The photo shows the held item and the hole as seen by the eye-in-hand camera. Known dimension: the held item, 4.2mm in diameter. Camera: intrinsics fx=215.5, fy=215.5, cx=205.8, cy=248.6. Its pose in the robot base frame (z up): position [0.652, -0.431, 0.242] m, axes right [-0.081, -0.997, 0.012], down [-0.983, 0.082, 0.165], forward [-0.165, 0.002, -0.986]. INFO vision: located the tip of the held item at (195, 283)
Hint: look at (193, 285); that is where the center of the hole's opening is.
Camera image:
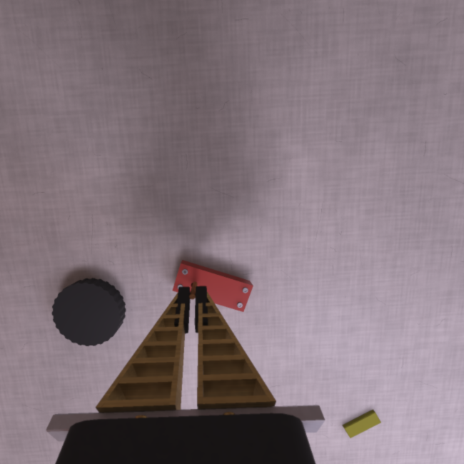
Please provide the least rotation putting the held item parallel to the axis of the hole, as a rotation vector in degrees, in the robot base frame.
[1, -1, 0]
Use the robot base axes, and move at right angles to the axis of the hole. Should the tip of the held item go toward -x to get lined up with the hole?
Yes
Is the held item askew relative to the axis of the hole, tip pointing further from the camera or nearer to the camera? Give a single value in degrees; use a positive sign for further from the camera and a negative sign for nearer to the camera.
1
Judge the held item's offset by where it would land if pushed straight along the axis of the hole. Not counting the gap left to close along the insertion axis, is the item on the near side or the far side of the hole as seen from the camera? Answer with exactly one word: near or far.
near
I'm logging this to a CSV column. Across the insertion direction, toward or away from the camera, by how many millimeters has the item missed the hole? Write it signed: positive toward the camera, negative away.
2.1
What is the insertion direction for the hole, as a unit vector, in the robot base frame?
[0.00, 0.00, -1.00]
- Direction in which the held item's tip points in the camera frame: [0.01, -0.15, 0.99]
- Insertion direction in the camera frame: [-0.01, -0.16, 0.99]
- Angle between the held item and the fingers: 25°
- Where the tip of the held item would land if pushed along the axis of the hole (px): (195, 283)
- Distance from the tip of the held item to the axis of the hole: 2.4 mm
